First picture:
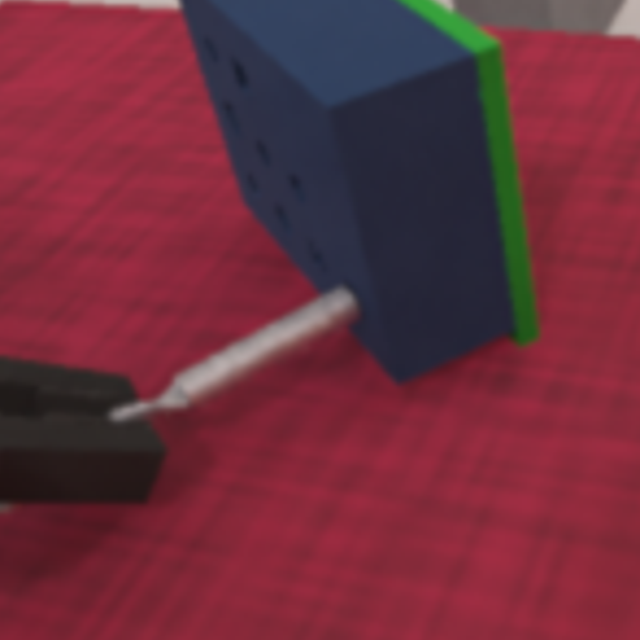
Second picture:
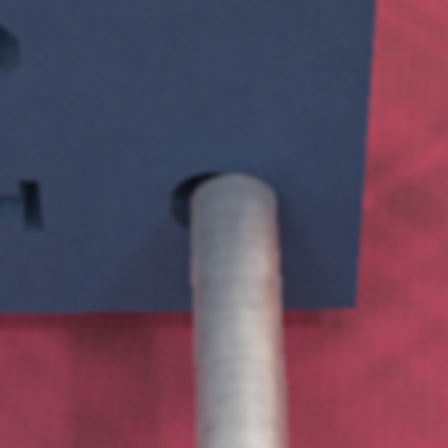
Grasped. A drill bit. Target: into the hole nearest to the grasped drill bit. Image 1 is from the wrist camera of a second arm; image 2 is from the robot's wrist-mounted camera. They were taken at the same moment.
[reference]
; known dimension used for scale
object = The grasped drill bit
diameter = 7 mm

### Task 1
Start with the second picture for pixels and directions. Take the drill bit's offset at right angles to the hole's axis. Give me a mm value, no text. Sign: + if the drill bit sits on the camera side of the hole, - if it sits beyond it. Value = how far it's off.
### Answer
1.2

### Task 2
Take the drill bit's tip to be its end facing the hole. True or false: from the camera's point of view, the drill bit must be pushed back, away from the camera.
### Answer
True

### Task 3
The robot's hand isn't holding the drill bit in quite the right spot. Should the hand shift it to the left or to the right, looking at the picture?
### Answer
It should shift it to the left.

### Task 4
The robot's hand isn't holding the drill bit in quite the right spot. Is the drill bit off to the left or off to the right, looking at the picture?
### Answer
It's off to the right.

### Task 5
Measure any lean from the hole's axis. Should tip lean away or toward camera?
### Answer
away

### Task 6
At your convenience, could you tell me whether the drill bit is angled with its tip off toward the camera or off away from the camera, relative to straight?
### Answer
Toward
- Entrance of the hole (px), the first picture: (353, 300)
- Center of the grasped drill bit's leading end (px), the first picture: (354, 300)
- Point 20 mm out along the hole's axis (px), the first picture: (255, 343)
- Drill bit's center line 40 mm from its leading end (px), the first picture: (156, 409)
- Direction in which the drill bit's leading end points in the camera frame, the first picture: [0.80, -0.49, 0.34]
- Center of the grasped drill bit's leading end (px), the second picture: (233, 197)
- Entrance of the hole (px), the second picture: (211, 204)
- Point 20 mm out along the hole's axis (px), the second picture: (211, 383)
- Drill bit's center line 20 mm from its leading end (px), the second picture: (240, 392)
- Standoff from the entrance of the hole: 0.4 mm
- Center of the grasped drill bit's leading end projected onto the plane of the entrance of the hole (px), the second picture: (233, 194)
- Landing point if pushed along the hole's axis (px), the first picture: (356, 299)
